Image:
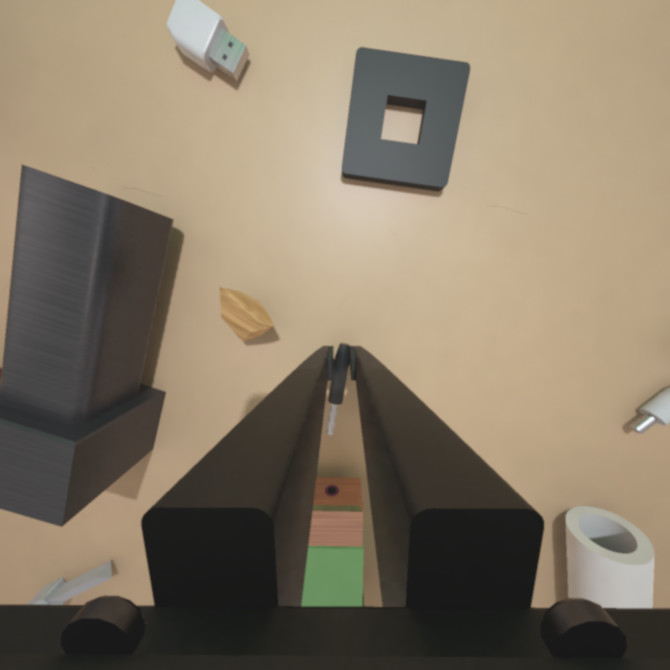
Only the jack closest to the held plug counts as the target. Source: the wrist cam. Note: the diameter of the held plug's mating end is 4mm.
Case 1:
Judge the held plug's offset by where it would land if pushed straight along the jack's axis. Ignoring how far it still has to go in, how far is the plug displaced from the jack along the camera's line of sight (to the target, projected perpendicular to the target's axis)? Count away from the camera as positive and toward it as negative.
+2.8 mm
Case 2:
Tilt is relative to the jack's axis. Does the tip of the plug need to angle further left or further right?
Further right
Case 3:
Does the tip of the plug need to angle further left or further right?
Further right
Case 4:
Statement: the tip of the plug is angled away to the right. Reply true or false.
false
